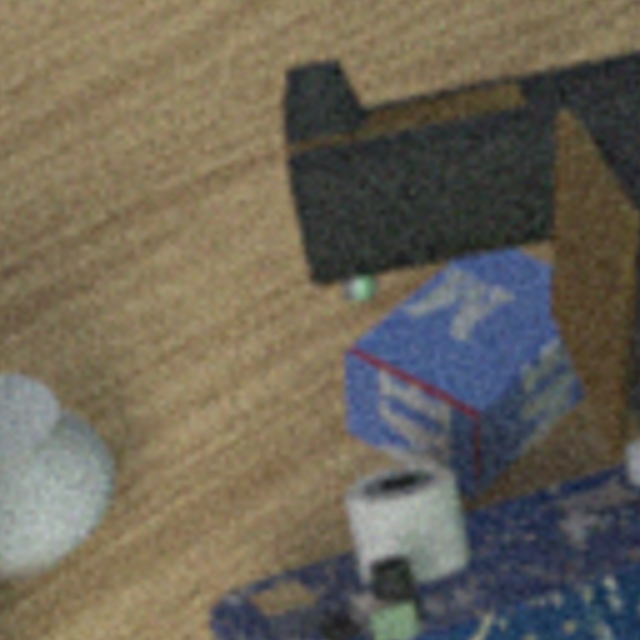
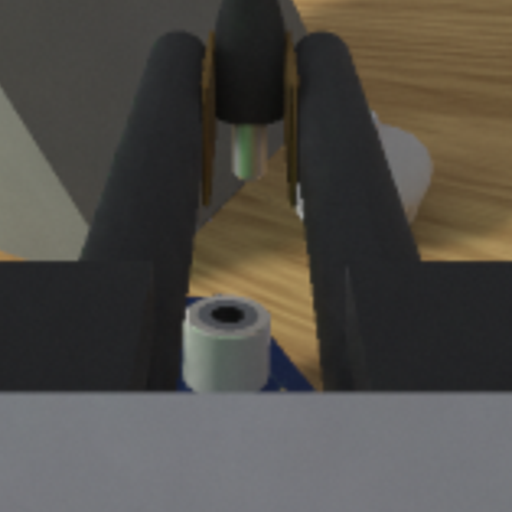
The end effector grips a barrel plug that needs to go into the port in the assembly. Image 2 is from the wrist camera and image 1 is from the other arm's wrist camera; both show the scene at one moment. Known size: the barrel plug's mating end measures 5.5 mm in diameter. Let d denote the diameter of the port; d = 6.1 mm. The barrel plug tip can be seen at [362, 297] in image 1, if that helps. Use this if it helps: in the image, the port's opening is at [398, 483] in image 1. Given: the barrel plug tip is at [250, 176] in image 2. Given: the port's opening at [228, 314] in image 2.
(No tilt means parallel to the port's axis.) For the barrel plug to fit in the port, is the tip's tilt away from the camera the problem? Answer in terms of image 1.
Yes
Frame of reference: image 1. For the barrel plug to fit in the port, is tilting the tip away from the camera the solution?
No
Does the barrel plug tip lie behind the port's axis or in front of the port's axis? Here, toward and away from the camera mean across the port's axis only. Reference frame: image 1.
behind
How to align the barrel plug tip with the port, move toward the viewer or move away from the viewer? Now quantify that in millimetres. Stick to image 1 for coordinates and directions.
toward, 2.8 mm
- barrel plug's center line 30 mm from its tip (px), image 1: [316, 88]
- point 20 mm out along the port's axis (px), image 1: [370, 346]
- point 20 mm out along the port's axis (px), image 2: [231, 210]
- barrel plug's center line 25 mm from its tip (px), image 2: [250, 33]
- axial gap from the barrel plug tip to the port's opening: 26.3 mm
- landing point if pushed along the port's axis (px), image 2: [244, 315]
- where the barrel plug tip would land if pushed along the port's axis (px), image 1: [399, 476]
